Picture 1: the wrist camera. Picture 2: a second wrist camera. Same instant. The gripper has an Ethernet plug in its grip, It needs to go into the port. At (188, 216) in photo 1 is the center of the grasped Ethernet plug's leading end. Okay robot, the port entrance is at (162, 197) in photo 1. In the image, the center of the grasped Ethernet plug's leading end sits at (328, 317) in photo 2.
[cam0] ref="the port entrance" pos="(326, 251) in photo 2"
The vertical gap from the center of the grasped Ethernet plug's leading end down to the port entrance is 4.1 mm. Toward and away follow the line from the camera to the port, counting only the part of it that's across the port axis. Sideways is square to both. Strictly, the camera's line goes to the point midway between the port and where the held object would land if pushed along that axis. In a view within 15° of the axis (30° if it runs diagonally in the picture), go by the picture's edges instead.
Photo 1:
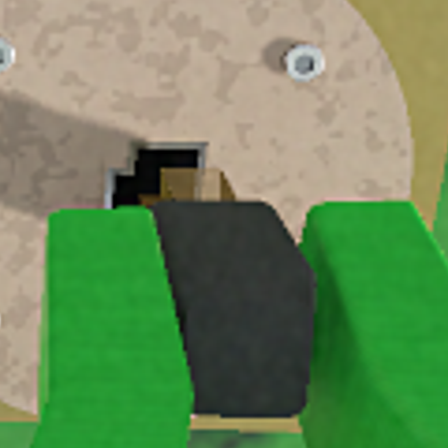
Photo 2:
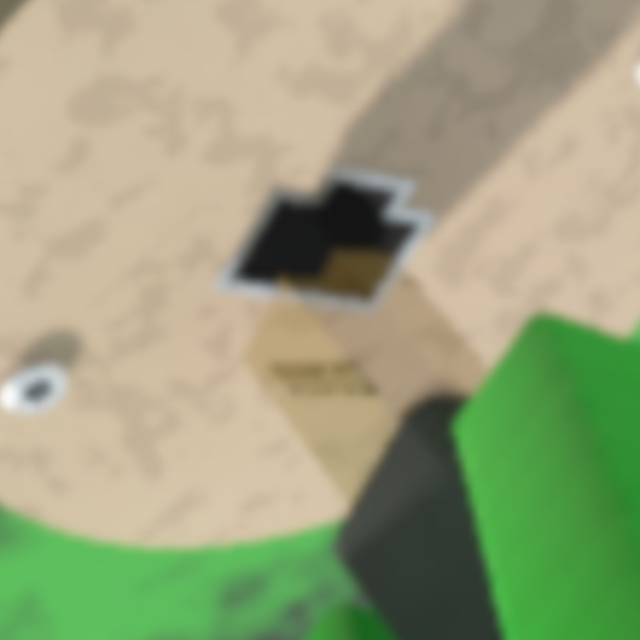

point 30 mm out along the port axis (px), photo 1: (210, 316)
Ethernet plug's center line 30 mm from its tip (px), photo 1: (230, 318)
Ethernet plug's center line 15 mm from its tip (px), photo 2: (448, 470)
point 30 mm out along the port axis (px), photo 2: (534, 582)
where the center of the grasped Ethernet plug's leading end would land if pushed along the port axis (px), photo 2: (302, 277)
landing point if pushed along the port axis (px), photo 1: (182, 202)
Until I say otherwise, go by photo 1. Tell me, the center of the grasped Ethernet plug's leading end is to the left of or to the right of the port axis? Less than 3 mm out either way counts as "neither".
neither
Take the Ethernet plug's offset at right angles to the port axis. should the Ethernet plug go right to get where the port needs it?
no
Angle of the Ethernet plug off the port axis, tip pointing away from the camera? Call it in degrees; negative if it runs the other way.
5.5
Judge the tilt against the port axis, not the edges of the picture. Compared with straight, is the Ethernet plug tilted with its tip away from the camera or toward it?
It's tilted with its tip away from the camera.
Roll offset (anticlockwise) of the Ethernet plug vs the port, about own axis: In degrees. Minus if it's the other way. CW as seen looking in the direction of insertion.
2.9
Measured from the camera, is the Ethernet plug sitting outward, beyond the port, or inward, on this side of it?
Outward
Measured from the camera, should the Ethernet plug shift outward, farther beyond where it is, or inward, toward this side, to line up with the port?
Inward
